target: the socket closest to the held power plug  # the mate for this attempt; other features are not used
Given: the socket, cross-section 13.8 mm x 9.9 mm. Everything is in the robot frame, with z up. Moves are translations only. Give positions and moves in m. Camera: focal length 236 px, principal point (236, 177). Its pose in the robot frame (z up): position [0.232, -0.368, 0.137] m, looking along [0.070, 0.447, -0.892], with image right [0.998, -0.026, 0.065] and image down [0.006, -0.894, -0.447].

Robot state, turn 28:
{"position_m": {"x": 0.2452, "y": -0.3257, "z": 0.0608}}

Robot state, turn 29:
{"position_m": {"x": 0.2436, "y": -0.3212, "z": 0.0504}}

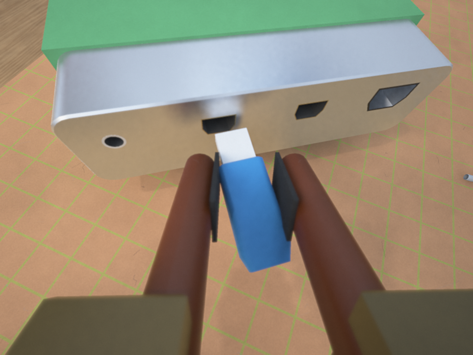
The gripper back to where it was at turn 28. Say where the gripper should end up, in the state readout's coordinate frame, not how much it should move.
{"x": 0.2452, "y": -0.3257, "z": 0.0608}
